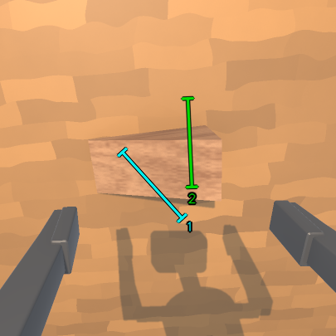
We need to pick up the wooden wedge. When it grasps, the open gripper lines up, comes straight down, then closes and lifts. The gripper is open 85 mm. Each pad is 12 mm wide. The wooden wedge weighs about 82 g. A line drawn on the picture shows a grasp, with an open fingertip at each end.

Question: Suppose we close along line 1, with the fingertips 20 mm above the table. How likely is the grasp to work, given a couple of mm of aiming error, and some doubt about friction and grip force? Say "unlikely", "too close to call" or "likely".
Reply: unlikely
